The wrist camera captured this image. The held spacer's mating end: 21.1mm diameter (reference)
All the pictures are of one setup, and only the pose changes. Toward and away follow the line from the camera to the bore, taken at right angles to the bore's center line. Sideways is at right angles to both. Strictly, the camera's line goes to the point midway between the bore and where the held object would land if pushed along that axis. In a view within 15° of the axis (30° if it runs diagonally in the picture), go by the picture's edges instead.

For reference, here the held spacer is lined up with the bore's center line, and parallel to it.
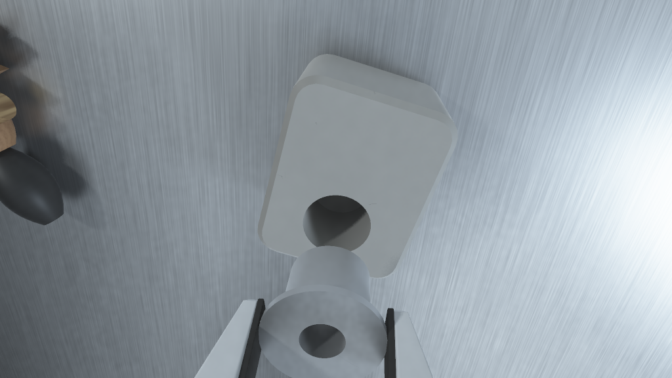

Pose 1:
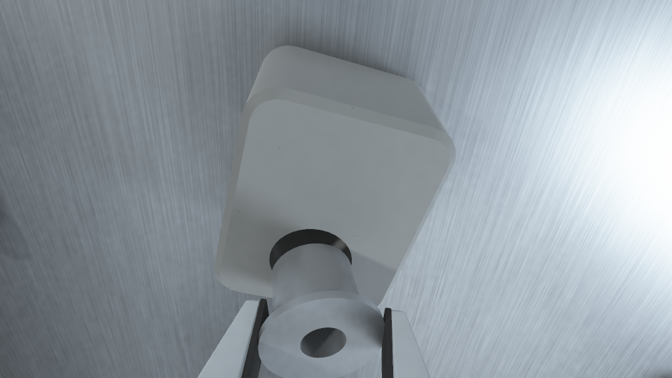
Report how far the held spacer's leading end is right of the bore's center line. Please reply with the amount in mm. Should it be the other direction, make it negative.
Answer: 0
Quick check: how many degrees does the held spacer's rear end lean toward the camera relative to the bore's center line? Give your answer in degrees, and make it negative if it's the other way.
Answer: -0.3
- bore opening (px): [310, 261]
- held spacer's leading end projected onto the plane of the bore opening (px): [311, 267]

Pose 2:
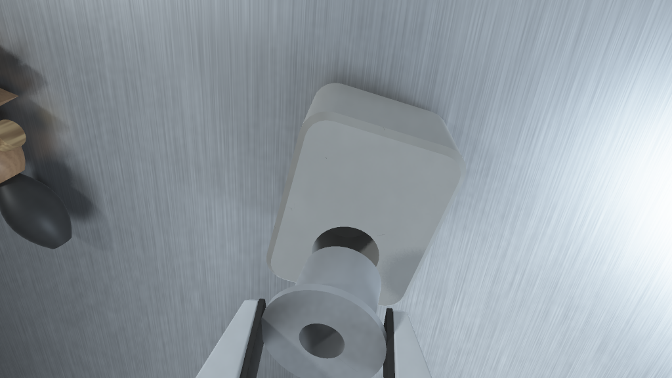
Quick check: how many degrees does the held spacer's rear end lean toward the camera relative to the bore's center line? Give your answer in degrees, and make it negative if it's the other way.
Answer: -0.5
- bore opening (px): [345, 255]
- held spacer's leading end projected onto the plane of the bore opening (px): [345, 231]

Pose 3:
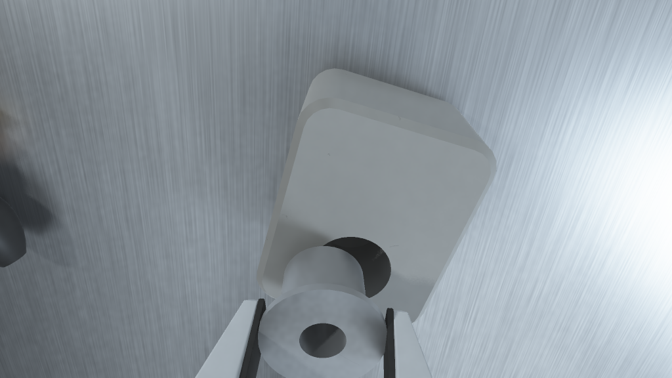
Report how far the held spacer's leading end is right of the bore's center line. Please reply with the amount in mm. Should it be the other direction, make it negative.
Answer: -7
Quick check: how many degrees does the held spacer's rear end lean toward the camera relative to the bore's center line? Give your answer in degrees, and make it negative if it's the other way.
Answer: 0.7
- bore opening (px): [350, 270]
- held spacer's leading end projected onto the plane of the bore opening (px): [324, 270]

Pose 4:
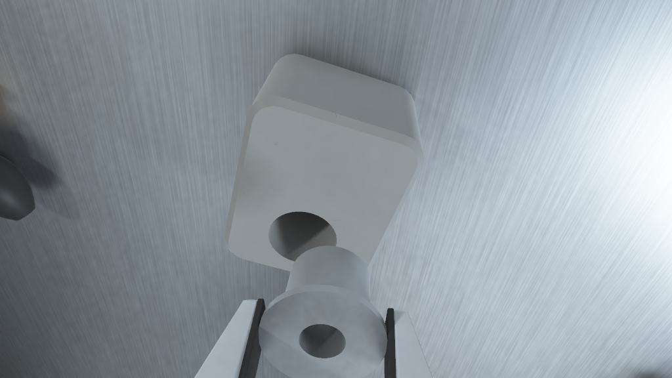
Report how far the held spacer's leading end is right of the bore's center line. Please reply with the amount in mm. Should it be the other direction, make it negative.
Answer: 10
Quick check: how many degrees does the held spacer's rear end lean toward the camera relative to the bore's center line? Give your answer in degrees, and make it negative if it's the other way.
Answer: 8.3
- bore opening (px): [302, 238]
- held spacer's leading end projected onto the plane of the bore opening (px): [336, 224]

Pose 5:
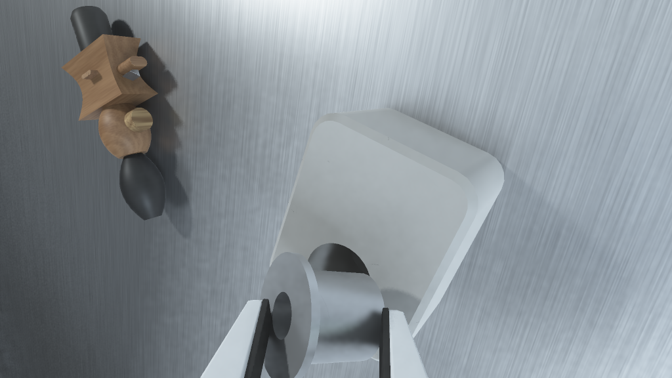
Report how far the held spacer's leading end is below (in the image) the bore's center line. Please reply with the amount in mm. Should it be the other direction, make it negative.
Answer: 11
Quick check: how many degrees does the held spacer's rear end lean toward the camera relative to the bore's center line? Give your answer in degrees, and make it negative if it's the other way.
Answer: -9.8
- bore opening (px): [337, 279]
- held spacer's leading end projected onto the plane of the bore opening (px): [379, 296]

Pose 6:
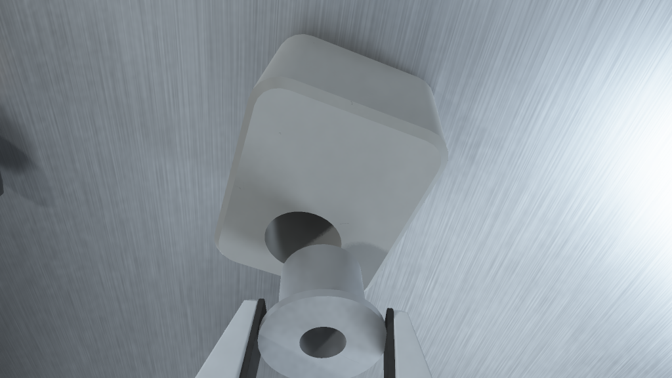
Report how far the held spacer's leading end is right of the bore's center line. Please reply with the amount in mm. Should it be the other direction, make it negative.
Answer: 7
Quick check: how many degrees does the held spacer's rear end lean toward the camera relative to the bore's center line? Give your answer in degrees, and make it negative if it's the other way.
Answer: 5.4
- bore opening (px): [302, 242]
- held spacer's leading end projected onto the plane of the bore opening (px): [325, 248]
